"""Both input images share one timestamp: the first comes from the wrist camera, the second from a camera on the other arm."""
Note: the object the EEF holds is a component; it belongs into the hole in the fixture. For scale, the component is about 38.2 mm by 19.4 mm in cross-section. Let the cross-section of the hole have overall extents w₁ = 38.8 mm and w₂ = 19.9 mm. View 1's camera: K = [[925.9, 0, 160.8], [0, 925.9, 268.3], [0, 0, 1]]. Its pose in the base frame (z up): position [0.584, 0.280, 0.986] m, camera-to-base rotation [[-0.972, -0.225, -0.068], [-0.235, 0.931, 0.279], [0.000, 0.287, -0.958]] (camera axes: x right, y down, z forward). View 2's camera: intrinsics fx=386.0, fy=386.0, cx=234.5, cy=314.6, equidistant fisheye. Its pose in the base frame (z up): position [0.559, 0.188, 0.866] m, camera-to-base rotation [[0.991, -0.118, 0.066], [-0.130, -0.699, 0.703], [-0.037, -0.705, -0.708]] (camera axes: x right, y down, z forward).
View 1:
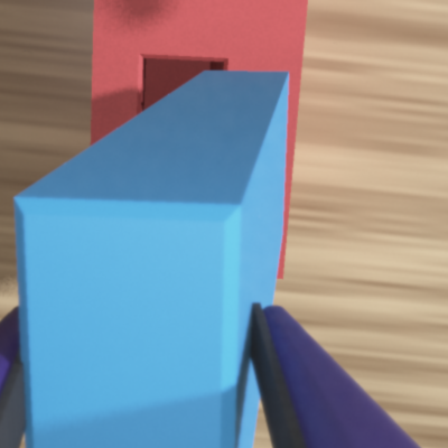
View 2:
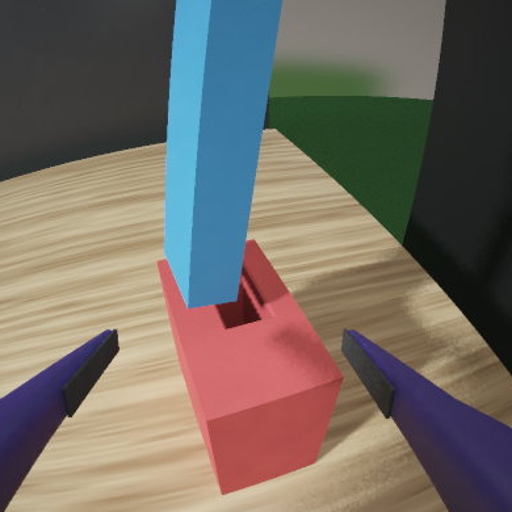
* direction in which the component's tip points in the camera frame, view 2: [-0.11, 0.74, 0.67]
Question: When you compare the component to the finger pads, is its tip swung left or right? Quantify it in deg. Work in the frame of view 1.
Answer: right, 9°
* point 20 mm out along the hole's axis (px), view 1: (181, 152)
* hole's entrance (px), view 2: (234, 291)
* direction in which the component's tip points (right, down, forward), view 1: [0.16, -0.28, 0.95]
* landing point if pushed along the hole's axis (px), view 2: (200, 299)
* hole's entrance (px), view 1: (179, 139)
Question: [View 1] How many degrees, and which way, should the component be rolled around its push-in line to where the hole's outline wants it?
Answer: 3° clockwise.
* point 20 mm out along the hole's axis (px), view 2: (233, 254)
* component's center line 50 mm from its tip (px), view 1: (225, 194)
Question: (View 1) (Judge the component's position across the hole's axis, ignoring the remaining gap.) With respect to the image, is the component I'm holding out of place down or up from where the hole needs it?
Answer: down
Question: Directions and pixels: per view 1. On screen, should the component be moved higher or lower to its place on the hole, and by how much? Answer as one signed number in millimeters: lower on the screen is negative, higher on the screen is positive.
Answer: +1 mm
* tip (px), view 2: (197, 277)
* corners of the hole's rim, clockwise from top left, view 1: (142, 58), (224, 62), (214, 216), (136, 212)
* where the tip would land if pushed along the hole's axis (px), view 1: (240, 144)
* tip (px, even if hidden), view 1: (245, 152)
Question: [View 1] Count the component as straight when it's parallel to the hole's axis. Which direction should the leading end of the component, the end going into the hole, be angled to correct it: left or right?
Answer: left
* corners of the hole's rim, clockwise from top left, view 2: (201, 270), (241, 261), (272, 315), (226, 327)
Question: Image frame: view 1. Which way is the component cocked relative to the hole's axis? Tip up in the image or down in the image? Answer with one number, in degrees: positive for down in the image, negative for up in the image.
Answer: 0
